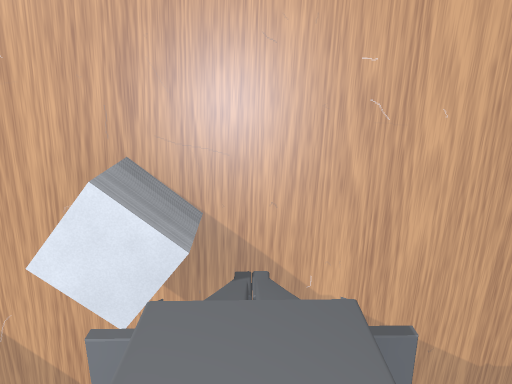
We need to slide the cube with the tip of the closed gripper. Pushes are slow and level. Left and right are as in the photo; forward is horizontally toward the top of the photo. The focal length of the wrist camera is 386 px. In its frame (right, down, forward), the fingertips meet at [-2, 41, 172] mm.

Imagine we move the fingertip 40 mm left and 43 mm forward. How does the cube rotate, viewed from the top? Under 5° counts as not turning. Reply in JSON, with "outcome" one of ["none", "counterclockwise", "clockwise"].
{"outcome": "counterclockwise"}
